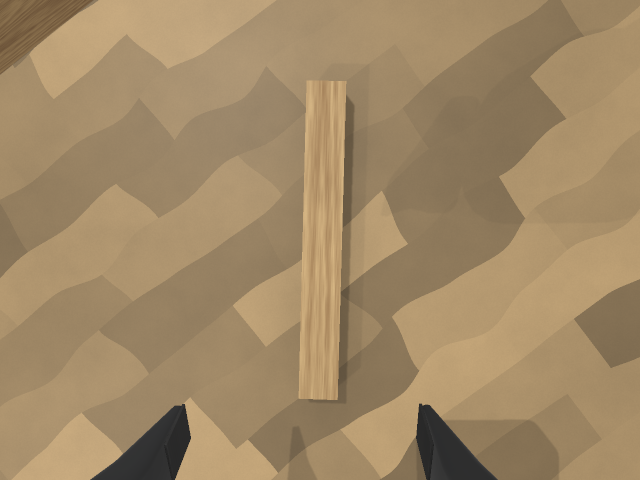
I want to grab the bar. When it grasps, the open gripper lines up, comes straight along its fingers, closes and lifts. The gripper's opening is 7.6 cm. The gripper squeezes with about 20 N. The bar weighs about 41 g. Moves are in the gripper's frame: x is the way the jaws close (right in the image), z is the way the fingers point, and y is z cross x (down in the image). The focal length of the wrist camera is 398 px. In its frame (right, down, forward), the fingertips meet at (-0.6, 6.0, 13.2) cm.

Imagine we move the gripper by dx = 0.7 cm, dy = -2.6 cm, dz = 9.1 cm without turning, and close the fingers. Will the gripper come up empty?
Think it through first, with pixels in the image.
Open fingertips: (251, 246) and (396, 244)
Their height above the table: 2.7 cm
Way in: clear.
Between the pads: nothing. They close 0.7 cm short of it.
Answer: Yes.

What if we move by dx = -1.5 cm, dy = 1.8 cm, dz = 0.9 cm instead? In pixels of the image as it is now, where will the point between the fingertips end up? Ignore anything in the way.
(264, 439)

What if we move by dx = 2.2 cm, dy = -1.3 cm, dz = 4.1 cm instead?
(361, 318)

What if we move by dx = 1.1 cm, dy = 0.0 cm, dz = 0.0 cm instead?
(334, 420)
